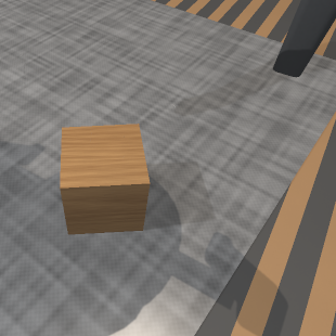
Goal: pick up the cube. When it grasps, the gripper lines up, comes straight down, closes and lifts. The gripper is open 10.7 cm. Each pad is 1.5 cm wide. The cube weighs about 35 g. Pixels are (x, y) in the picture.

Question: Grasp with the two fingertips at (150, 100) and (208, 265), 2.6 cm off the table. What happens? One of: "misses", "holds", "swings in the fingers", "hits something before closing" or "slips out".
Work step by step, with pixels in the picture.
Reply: Way in: clear.
Between the pads: nothing. They close 0.7 cm to the side of it.
Answer: misses
